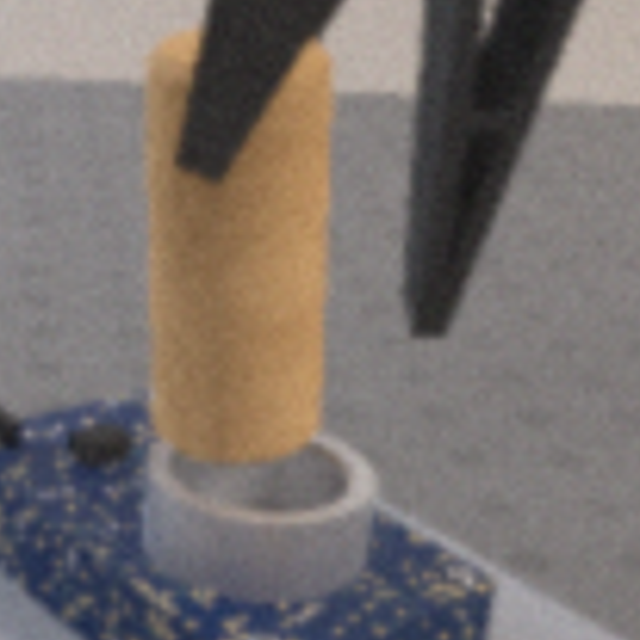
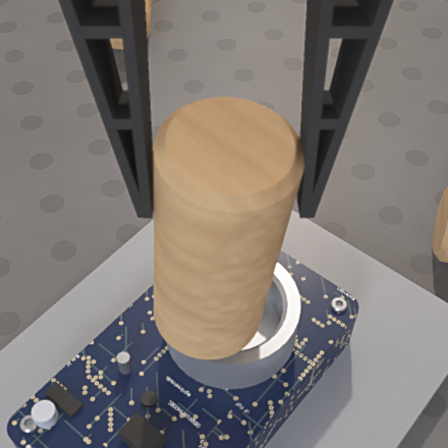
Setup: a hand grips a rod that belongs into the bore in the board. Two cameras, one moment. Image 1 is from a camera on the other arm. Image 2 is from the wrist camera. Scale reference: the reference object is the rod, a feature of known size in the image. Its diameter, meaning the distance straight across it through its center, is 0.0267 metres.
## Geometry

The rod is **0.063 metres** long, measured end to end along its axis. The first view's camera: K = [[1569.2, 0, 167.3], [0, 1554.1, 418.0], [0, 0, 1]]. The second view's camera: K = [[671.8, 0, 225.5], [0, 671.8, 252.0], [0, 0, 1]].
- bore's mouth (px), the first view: (261, 469)
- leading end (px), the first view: (236, 429)
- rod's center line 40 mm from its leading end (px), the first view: (237, 195)
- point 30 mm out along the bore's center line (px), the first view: (280, 290)
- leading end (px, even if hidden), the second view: (207, 313)
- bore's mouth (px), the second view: (230, 302)
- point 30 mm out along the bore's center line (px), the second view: (231, 229)
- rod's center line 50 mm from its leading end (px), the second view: (224, 188)
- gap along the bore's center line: 3 mm
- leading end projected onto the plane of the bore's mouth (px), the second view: (207, 320)
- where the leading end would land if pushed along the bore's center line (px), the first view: (234, 448)

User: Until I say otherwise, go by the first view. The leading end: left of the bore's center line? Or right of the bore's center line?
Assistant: left

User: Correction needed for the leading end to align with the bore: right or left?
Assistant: right

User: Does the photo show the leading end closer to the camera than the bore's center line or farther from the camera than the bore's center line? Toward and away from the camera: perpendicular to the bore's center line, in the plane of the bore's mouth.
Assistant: farther

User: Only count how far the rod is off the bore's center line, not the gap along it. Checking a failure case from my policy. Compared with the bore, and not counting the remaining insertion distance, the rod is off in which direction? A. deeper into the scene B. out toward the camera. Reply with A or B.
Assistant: A

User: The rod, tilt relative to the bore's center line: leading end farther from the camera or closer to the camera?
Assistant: farther

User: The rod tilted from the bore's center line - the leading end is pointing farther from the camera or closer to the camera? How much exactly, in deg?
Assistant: farther, 4.5 degrees

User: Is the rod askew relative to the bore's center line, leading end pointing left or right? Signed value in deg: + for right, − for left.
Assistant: 4.4

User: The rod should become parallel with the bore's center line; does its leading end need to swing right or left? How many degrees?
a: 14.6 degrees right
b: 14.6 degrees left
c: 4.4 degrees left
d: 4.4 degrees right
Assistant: c
